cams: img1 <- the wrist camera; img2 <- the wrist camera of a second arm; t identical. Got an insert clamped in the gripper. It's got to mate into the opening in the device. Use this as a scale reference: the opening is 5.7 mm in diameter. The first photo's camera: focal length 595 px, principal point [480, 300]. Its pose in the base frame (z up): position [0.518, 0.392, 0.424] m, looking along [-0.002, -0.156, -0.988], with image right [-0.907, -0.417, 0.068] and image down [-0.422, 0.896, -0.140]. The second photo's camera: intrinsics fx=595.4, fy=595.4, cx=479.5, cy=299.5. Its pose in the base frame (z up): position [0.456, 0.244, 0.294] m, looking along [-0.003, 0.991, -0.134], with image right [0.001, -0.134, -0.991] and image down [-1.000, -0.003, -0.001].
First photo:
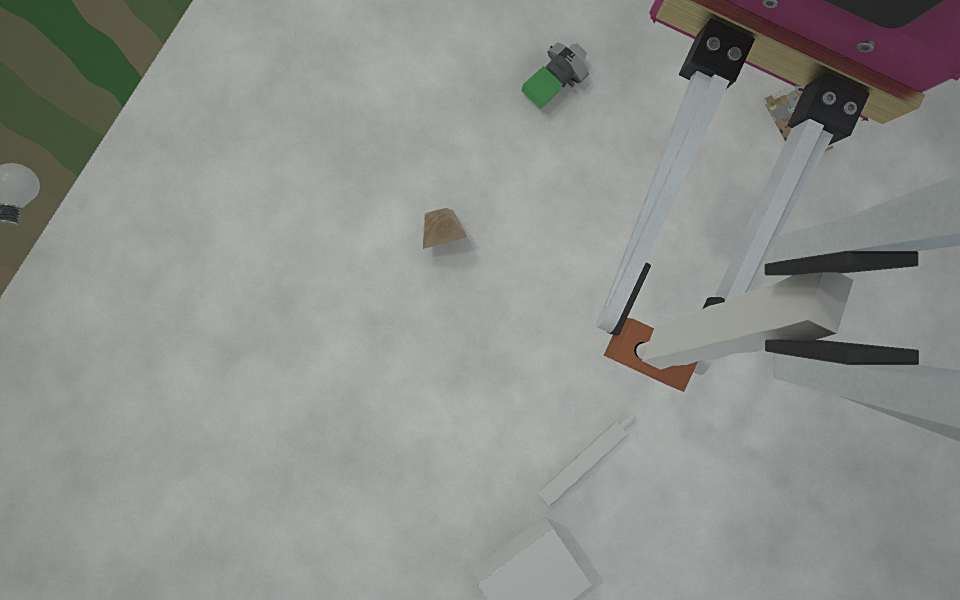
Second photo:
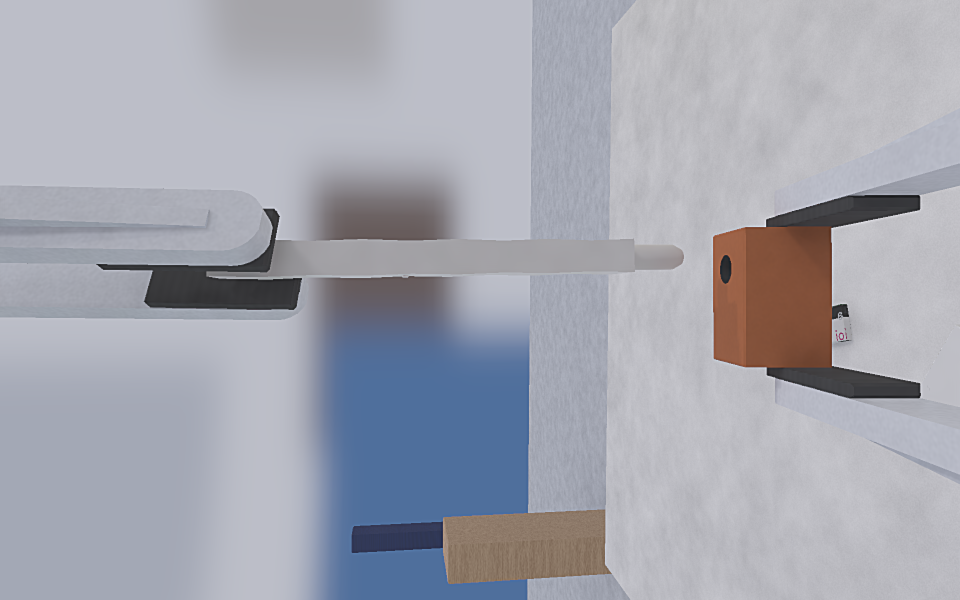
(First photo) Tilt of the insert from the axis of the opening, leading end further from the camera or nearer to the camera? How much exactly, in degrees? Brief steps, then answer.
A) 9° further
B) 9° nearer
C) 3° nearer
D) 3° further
Leading end at [641, 352]
50 mm back along its center line: [723, 329]
If it were straight, that would be at [703, 368]
The difference has a component of 11.7 px further from the camera
At about 4.28 px/mm, that's 11.7 / 4.28 = 2.7 mm
Its tail end leans asin(2.7 / 50) = 3° that way, so its leading end points nearer to the camera
Answer: C
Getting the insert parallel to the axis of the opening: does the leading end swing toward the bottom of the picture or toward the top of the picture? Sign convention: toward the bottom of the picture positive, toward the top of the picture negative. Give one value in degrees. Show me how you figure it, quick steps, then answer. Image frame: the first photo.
Leading end at [641, 352]
50 mm back along its center line: [723, 329]
If it were straight, that would be at [703, 368]
The difference has a component of 43.0 px toward the top of the picture
At about 4.29 px/mm, that's 43.0 / 4.29 = 10.0 mm
Its tail end leans asin(10.0 / 50) = 12° that way, so its leading end points toward the bottom of the picture
Answer: -12
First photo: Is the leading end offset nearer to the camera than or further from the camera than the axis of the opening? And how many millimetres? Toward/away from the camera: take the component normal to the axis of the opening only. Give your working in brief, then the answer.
The first photo: leading end at [641, 352], opening at [642, 350]
The second photo: leading end at [679, 257], opening at [725, 269]
Let g be the gap along the axis, d the offset away from the first photo's camera, and s the offset downward in the first photo
s ≈ 0.6 mm
In the first photo it looks -0.1 mm out along the axis: 0.28 g + 0.96 d - 0.01 s = -0.1
In the second photo it looks 8.5 mm out along the axis: 0.93 g - 0.08 d + 0.37 s = 8.5
Solving: g = 8.7 mm, d = -2.6 mm
Answer: Nearer, 2.6 mm
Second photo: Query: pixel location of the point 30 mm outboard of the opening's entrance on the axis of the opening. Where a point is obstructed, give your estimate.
[572, 269]
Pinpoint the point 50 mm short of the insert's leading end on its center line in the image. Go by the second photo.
[428, 259]
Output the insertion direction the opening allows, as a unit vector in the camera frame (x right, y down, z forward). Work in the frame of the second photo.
[1.00, 0.00, -0.01]
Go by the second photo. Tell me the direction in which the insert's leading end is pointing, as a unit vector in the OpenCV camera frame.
[0.98, -0.02, 0.20]
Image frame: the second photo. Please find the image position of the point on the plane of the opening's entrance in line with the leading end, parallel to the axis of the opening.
[723, 256]
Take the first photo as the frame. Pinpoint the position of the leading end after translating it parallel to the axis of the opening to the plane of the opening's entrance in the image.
[634, 350]
